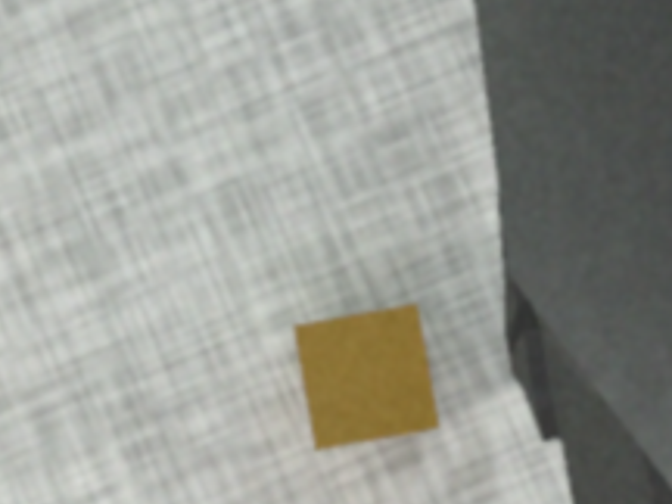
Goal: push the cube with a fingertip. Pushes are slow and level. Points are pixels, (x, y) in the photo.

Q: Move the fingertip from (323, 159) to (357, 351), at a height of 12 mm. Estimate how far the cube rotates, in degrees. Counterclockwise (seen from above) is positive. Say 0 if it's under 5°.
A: 0
